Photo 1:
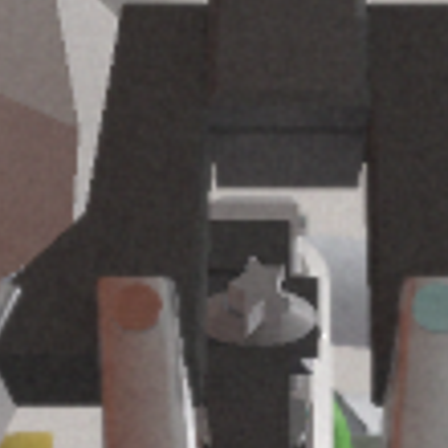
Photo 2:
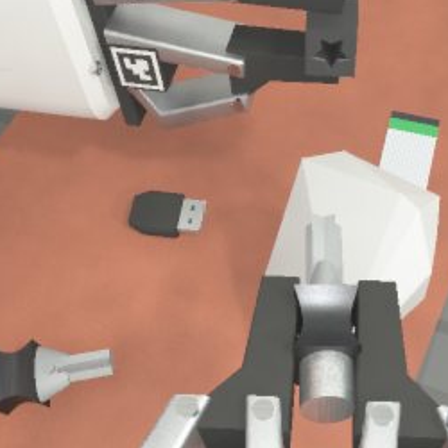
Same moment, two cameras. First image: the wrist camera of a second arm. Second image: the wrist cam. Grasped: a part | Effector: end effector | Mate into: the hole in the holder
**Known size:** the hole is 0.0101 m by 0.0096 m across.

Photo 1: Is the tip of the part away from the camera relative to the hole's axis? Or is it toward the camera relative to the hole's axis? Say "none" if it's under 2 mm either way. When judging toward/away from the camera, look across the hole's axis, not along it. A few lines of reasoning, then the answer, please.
Photo 1: tip at (259, 283), hole at (287, 125)
Photo 2: tip at (323, 222), hole at (330, 53)
Let g be the gap along the axis, d the offset away from photo 1's camera, and s the offset to the right in photo 1
s ≈ -4.4 mm
In photo 1 it looks 24.7 mm out along the axis: 0.4 g - 0.92 d - 0.03 s = 24.7
In photo 2 it looks 40.3 mm out along the axis: 0.58 g + 0.01 d - 0.81 s = 40.3
Solving: g = 63.3 mm, d = 0.8 mm
Final answer: none
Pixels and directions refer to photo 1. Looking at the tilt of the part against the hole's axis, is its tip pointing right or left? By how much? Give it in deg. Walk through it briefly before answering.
Tip at (259, 283)
50 mm back along its center line: (251, 344)
If it were straight, that would be at (264, 360)
The difference has a component of 12.0 px left
At about 5.26 px/mm, that's 12.0 / 5.26 = 2.3 mm
Its back end leans asin(2.3 / 50) = 3° that way, so its tip points right
Final answer: Right, 3 degrees
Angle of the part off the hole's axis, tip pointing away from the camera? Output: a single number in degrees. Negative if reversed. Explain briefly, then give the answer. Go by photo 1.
Tip at (259, 283)
50 mm back along its center line: (251, 344)
If it were straight, that would be at (264, 360)
The difference has a component of 16.6 px away from the camera
At about 5.2 px/mm, that's 16.6 / 5.2 = 3.2 mm
Its back end leans asin(3.2 / 50) = 4° that way, so its tip points toward the camera
Final answer: -4
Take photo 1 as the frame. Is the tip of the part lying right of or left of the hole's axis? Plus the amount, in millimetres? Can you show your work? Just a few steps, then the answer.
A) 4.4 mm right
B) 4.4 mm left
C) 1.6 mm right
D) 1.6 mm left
Tip at (259, 283), hole at (287, 125)
Gap along the axis ≈ 63.3 mm
Pushed straight in, it lands at (249, 121)
Its miss has a component of 38.2 px left
Scale that way ≈ 8.68 px/mm
Offset = 38.2 / 8.68 = 4.4 mm
Final answer: B
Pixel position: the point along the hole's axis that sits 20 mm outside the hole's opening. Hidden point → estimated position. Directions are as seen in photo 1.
(287, 187)
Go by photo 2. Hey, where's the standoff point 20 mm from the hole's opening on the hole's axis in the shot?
(328, 97)
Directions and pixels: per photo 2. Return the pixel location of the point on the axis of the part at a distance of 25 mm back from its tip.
(325, 307)
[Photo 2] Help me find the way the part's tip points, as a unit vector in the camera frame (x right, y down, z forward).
[-0.02, -0.87, 0.49]
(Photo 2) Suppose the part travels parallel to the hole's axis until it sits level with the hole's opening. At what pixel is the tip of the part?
(332, 66)
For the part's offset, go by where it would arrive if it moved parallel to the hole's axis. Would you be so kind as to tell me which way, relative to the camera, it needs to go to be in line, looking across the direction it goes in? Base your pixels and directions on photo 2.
Toward the camera
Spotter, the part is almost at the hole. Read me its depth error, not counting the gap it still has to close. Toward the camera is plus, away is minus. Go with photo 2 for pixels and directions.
-4.4 mm
